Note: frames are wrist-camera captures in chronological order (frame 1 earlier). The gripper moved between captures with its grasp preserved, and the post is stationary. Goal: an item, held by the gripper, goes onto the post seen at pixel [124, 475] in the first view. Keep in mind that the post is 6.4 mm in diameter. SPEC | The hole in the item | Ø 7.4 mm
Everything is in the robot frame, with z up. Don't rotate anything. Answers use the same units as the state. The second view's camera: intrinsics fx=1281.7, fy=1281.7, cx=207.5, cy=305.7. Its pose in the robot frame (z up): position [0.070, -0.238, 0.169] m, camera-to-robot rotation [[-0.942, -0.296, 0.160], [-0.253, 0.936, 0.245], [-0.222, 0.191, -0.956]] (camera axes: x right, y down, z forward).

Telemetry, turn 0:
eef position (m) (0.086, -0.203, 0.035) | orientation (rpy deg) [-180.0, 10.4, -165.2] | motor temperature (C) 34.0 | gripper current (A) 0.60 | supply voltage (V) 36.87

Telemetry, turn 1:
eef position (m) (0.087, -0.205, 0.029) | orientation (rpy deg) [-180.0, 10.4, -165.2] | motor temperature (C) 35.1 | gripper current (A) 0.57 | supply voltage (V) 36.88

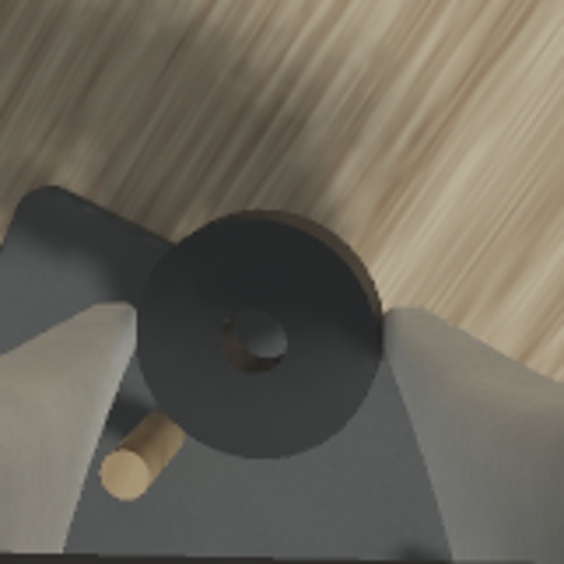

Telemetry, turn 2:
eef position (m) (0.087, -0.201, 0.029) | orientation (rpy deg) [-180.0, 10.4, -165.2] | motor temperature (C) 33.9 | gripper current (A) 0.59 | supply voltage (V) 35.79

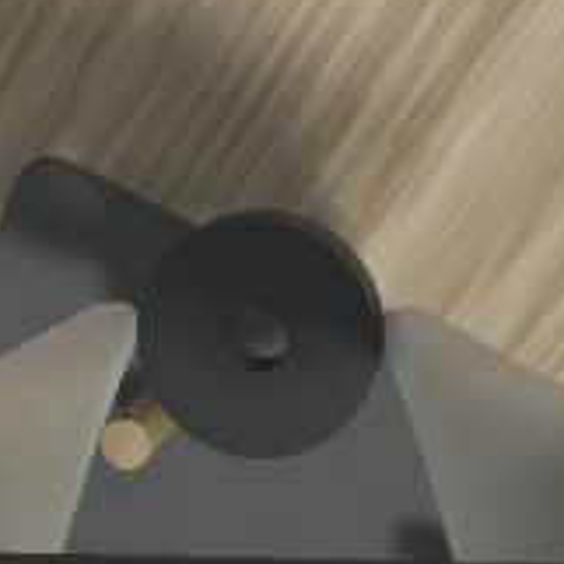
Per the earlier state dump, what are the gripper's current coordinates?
(0.087, -0.201, 0.029)
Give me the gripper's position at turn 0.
(0.086, -0.203, 0.035)
